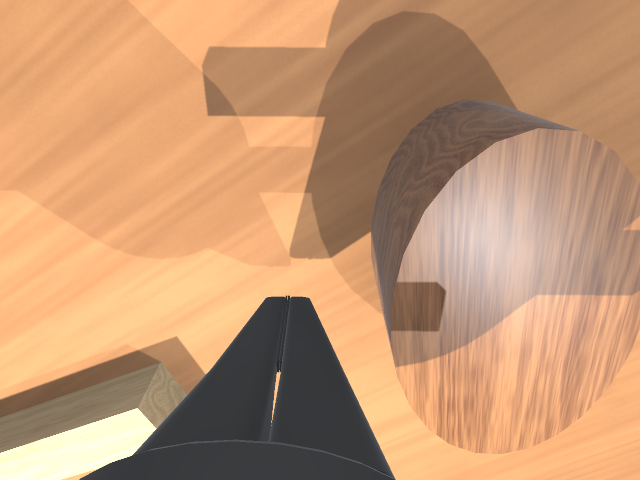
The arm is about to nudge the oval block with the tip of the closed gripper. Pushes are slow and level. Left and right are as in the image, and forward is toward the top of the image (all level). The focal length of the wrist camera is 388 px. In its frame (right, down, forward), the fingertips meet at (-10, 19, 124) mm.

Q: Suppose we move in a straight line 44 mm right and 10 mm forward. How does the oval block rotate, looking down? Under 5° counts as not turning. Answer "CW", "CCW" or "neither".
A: neither
